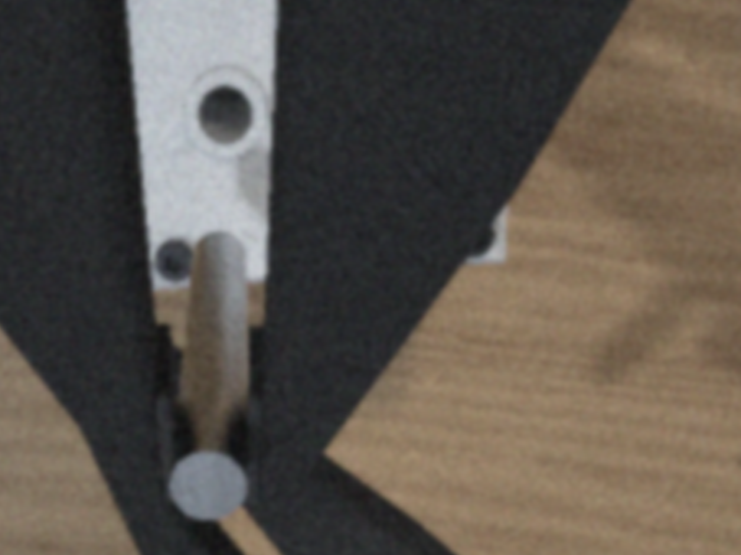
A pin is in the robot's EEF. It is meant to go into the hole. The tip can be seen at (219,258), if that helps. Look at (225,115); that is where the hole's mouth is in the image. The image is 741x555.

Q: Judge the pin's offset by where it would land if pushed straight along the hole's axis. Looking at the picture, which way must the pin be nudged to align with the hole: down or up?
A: Down

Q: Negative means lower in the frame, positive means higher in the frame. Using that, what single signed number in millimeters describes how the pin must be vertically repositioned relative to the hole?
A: -1 mm

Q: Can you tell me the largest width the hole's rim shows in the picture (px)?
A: 59 px

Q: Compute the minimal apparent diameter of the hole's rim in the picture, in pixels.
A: 55 px

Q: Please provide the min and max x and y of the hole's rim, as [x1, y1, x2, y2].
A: [197, 85, 253, 144]

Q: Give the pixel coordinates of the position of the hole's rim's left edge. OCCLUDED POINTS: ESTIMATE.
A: (197,115)

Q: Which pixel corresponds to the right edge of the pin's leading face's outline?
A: (247,258)

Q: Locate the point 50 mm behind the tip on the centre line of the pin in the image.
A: (209,467)

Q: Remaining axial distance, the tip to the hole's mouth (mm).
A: Can't tell exactly when looking along the axis: about 49 to 72 mm. A side view would settle it.

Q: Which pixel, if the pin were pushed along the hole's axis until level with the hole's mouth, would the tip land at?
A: (228,108)

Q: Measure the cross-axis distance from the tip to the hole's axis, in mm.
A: 1 mm
